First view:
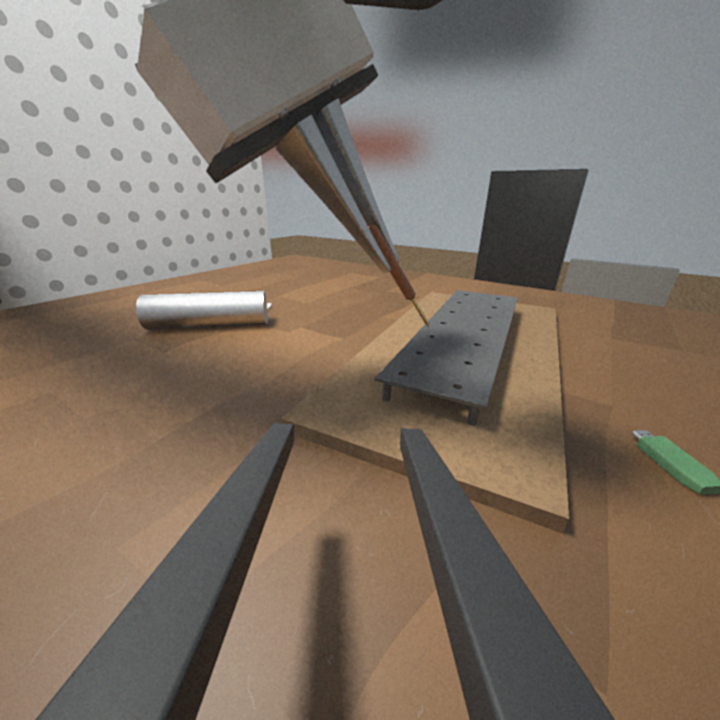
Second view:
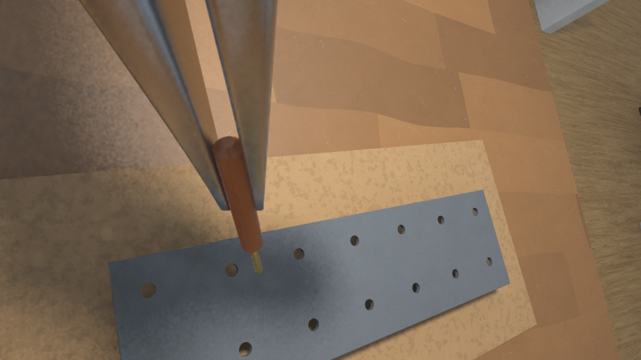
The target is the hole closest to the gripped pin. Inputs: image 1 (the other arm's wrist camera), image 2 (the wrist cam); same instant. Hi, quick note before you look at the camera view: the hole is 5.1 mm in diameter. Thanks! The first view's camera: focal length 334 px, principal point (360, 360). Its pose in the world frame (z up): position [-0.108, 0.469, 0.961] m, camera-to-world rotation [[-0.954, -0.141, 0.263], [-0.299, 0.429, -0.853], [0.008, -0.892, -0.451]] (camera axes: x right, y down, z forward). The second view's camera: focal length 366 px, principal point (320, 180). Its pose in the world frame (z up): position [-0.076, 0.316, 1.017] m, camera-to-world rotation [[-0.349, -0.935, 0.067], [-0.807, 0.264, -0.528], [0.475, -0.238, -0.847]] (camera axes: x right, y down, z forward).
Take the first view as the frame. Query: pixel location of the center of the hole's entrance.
(419, 352)
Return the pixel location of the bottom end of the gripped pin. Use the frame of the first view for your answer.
(429, 327)
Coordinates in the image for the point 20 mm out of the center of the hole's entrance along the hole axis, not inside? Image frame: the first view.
(422, 322)
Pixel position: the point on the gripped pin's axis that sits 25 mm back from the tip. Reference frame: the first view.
(410, 295)
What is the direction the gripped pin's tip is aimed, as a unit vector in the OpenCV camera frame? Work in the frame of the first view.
[0.54, 0.71, 0.44]
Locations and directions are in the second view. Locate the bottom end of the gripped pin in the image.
(259, 274)
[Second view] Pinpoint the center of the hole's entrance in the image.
(231, 270)
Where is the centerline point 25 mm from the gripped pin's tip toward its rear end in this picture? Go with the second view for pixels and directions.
(251, 241)
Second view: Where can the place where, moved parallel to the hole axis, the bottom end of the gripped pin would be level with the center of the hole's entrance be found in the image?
(246, 274)
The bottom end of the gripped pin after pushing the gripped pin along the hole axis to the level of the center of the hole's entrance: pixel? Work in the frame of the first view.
(427, 350)
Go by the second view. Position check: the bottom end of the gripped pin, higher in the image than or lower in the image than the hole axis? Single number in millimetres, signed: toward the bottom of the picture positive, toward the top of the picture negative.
+2.3
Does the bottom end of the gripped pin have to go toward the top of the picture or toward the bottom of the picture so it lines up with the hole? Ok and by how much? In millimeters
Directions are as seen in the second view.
2.3 mm up
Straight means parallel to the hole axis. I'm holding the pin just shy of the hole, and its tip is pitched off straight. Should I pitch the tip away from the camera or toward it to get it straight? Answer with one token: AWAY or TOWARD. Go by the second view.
TOWARD
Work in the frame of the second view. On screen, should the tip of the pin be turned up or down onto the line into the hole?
up
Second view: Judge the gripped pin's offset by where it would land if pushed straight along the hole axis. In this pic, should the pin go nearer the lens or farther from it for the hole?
Nearer
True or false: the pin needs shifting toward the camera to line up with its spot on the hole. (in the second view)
True
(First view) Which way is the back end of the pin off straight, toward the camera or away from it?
Toward the camera, by 13°.
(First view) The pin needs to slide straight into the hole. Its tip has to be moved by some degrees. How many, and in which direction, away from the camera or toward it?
13 degrees, toward the camera.
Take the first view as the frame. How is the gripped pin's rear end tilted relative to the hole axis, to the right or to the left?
Left
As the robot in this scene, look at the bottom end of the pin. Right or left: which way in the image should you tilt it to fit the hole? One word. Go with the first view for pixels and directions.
left
